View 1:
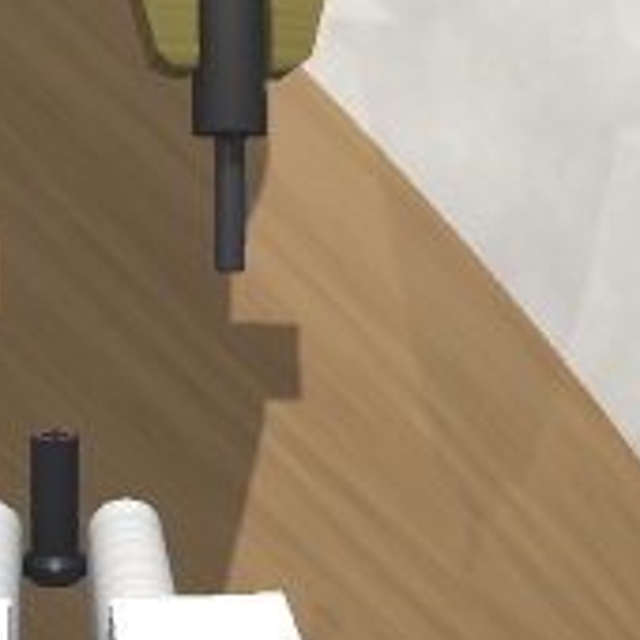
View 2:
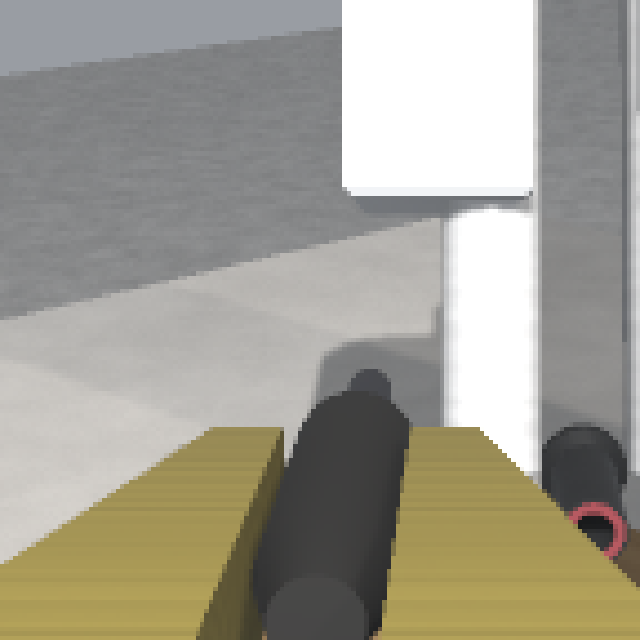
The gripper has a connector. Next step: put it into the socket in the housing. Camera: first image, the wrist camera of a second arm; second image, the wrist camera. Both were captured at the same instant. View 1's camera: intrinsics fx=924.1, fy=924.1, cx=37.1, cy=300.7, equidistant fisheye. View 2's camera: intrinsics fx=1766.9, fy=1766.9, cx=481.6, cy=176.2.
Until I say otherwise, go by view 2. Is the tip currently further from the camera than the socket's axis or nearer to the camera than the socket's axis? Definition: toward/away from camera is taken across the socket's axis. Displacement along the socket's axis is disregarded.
nearer

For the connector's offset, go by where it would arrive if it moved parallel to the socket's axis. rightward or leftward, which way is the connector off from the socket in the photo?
leftward

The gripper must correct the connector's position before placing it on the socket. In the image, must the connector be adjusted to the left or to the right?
To the right
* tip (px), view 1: (230, 273)
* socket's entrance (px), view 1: (55, 434)
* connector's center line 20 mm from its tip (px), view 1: (229, 119)
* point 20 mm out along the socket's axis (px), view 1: (55, 306)
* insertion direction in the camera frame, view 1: [0.00, 1.00, 0.06]
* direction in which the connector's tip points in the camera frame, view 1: [0.00, 1.00, 0.06]
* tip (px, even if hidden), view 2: (370, 388)
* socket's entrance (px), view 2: (594, 532)
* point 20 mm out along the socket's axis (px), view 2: (607, 606)
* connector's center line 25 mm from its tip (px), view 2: (350, 476)
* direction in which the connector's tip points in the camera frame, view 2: [0.00, -0.15, 0.99]
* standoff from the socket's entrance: 25.9 mm
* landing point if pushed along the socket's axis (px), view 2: (385, 321)
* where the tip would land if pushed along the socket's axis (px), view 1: (225, 469)

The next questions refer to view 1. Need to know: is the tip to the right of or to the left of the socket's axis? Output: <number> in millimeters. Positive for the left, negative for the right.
-24.5
